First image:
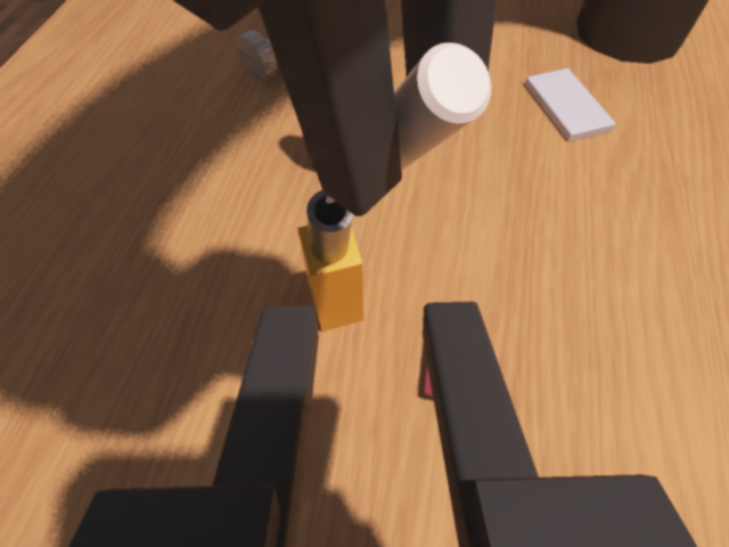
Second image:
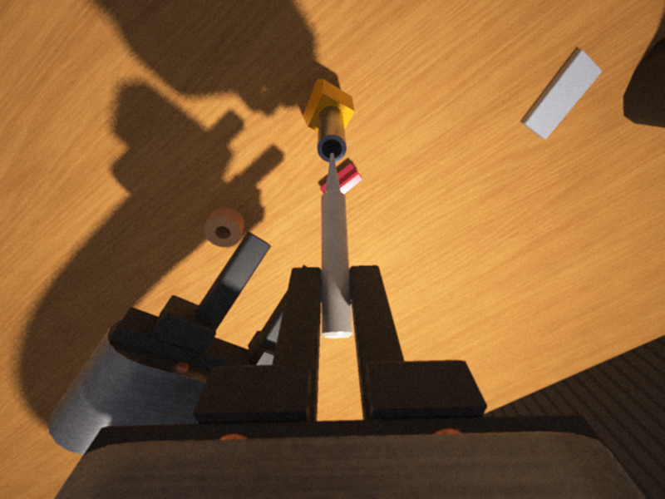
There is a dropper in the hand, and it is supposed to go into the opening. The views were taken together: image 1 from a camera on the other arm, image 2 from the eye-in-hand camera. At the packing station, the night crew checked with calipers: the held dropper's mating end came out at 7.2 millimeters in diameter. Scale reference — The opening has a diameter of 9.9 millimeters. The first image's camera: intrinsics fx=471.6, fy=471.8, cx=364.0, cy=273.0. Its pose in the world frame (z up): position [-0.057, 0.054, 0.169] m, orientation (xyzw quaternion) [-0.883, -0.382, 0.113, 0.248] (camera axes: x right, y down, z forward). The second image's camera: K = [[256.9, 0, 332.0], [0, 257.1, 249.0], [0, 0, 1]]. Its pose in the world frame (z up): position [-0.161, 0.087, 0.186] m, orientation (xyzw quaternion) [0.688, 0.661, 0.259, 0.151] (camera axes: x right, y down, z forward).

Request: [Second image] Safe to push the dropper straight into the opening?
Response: No. Swing the dropper's back end 17° closer to the camera, pivoting on its tip. Then push it straight in.
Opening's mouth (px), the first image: (329, 210)
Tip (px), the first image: (328, 200)
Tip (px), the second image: (332, 154)
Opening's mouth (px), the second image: (331, 149)
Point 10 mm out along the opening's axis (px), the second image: (332, 160)
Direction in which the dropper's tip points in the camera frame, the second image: [-0.02, -0.92, 0.40]
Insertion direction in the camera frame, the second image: [-0.02, -0.76, 0.65]
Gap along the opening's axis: 6.0 mm
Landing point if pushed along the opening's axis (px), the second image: (331, 147)
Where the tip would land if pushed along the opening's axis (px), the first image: (328, 208)
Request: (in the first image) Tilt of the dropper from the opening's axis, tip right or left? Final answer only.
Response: Left
